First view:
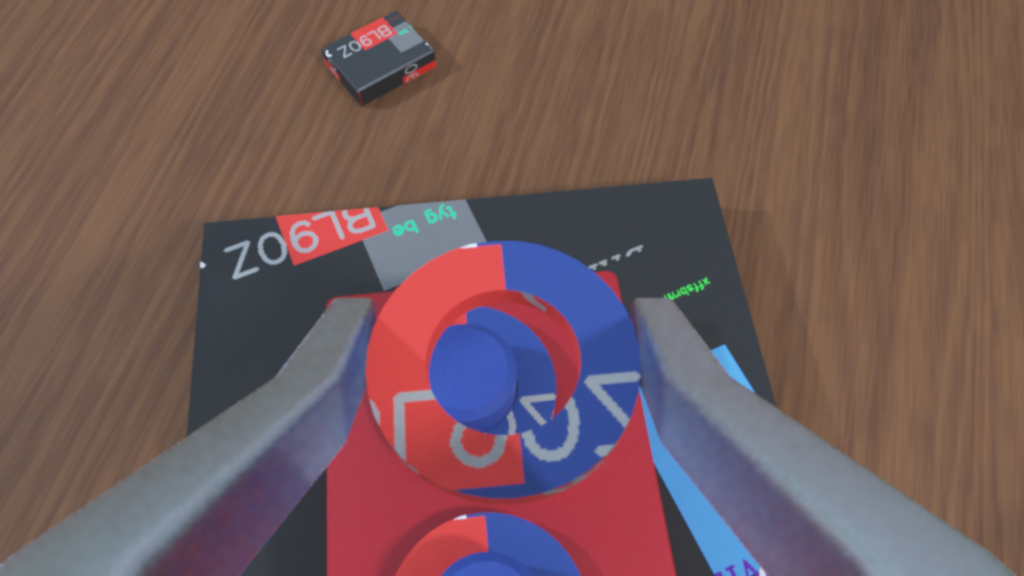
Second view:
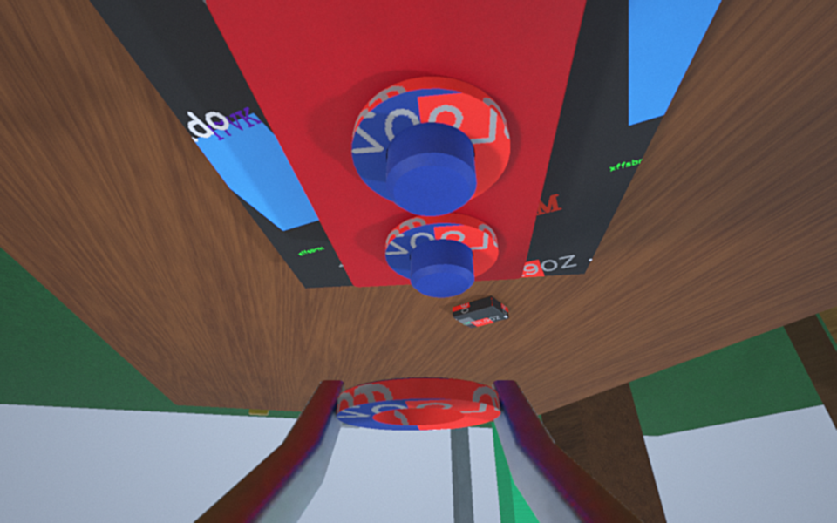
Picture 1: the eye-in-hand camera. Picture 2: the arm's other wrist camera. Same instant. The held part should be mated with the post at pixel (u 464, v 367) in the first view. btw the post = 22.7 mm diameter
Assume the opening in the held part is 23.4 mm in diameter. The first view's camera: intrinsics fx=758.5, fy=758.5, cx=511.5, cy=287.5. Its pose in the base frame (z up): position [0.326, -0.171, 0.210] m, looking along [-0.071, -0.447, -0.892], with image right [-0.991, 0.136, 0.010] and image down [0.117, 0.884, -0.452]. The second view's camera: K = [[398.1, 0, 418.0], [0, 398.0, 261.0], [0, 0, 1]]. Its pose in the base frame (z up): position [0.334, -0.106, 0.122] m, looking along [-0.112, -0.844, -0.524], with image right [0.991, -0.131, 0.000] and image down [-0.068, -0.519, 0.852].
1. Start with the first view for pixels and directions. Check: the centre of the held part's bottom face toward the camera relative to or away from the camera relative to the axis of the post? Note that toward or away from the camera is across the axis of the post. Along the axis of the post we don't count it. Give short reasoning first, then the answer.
The first view: leading end at [503, 370], post at [464, 367]
The second view: leading end at [418, 398], post at [442, 285]
Let g be the gap along the axis, d the offset away from the first view's camera, and s the offset to the right in the first view
s ≈ 7.1 mm
In the first view it looks -1.2 mm out along the axis: 0.36 g + 0.93 d - 0.06 s = -1.2
In the second view it looks 29.3 mm out along the axis: 0.88 g + 0.47 d + 0.01 s = 29.3
Solving: g = 42.4 mm, d = -17.3 mm
Answer: Toward
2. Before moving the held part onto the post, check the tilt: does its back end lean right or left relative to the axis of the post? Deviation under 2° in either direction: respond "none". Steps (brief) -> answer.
Leading end at [503, 370]
10 mm back along its center line: [502, 345]
If it were straight, that would be at [503, 345]
The difference has a component of 1.4 px left
At about 6.94 px/mm, that's 1.4 / 6.94 = 0.2 mm
Its back end leans asin(0.2 / 10) = 1° that way, so its leading end points right
Answer: none
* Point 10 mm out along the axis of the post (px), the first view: [462, 350]
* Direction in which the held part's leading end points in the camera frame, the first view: [0.01, 0.45, 0.89]
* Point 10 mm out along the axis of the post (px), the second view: [443, 311]
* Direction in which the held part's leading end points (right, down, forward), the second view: [-0.02, -0.85, 0.53]
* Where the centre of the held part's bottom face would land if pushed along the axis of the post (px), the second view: [418, 261]
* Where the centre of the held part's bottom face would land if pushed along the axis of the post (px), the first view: [503, 443]
